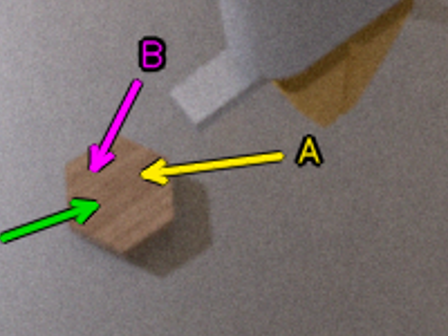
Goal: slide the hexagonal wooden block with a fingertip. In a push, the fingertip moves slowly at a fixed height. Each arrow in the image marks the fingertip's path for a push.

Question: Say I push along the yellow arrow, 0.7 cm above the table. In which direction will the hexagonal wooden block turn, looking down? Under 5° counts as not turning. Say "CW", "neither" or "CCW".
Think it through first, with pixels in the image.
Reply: The push goes from [280, 156] to [145, 174].
In the image, it goes mostly left.
The center of mass is at [119, 195].
The push's line passes above the center of mass.
Pushing left, above the center of mass, turns it counterclockwise.
Answer: CCW
